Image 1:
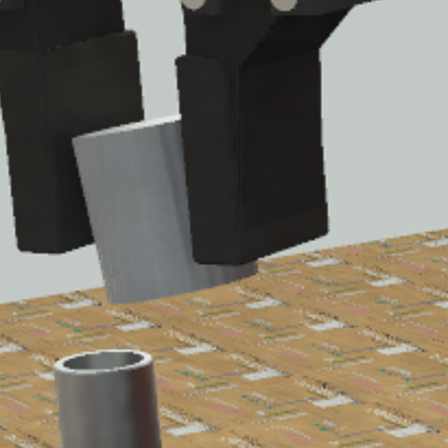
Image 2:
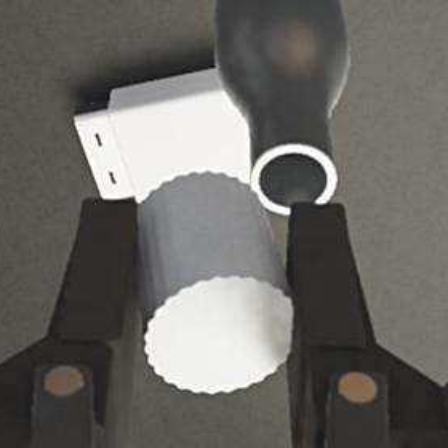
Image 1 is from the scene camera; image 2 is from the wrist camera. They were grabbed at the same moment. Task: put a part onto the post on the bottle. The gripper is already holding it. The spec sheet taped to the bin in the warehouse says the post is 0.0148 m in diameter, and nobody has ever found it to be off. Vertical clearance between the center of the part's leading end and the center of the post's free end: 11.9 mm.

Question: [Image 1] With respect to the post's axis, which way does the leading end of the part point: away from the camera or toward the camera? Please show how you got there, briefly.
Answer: Leading end at (183, 287)
20 mm back along its center line: (154, 150)
If it were straight, that would be at (171, 149)
The difference has a component of 2.6 px away from the camera
At about 1.14 px/mm, that's 2.6 / 1.14 = 2.3 mm
Its tail end leans asin(2.3 / 20) = 7° that way, so its leading end points toward the camera
Answer: Toward

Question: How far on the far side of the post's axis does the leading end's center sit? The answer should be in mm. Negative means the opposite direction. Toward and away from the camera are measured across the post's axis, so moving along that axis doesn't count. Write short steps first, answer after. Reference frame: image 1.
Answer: Image 1: leading end at (183, 287), post at (103, 360)
Image 2: leading end at (198, 225), post at (293, 180)
Let g be the gap along the axis, d the offset away from image 1's camera, and s the offset to the right in image 1
s ≈ 12.7 mm
In image 1 it looks 9.6 mm out along the axis: 0.98 g + 0.22 d = 9.6
In image 2 it looks 6.0 mm out along the axis: 0.6 g + 0.68 d + 0.41 s = 6.0
Solving: g = 11.9 mm, d = -9.3 mm
Answer: -9.3

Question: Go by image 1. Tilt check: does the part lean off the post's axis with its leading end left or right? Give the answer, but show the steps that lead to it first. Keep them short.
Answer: Leading end at (183, 287)
20 mm back along its center line: (154, 150)
If it were straight, that would be at (171, 149)
The difference has a component of 17.0 px left
At about 7.02 px/mm, that's 17.0 / 7.02 = 2.4 mm
Its tail end leans asin(2.4 / 20) = 7° that way, so its leading end points right
Answer: Right
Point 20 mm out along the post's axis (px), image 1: (89, 227)
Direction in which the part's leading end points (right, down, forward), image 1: [0.19, 0.96, 0.21]
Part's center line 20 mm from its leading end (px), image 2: (218, 316)
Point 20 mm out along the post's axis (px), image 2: (300, 260)
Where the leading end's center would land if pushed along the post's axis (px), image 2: (200, 180)
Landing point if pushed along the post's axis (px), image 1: (191, 367)
